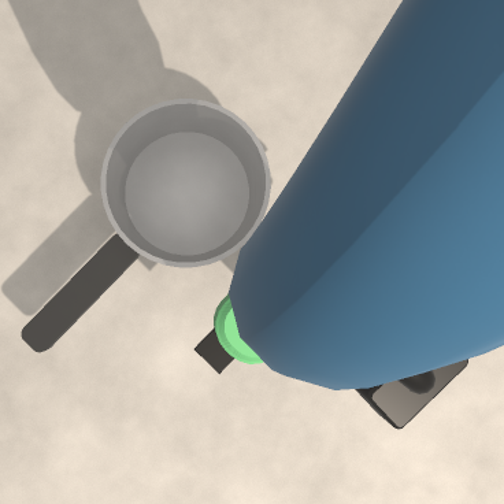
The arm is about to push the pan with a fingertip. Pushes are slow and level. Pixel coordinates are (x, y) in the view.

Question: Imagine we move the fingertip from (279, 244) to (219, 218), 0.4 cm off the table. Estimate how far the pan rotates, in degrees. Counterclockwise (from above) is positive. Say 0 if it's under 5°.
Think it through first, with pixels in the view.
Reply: In the view, it goes mostly left.
The center of mass is at (180, 196).
The push's line passes through the center of mass.
Pushing left, through the center of mass, slides it with almost no turn.
Answer: 0
